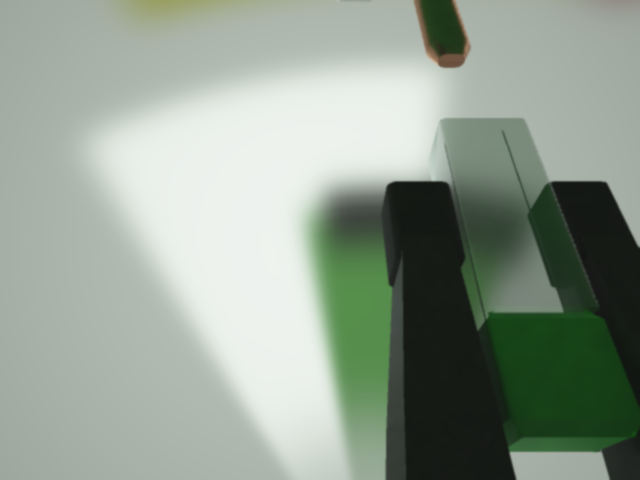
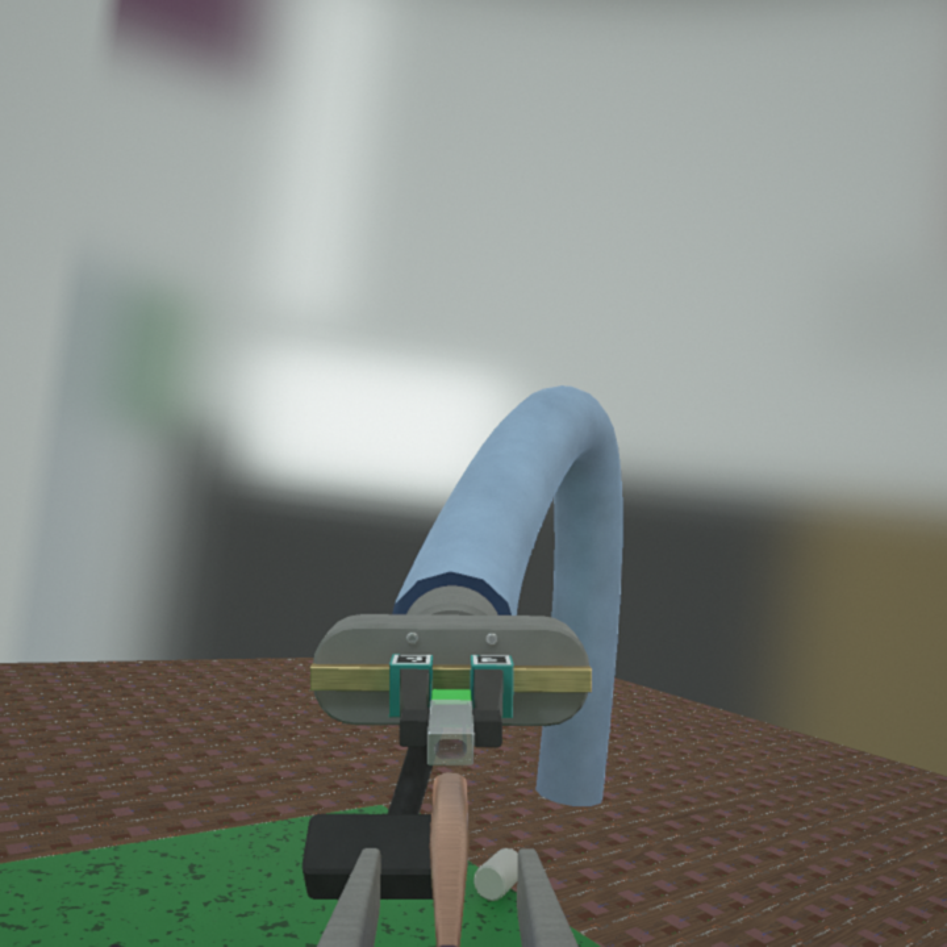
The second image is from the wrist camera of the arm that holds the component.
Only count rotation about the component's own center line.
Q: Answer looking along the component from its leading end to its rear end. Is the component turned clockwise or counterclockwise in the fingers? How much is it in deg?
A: 0.0 degrees
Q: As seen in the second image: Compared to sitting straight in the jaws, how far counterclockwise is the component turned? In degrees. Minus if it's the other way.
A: 0.0
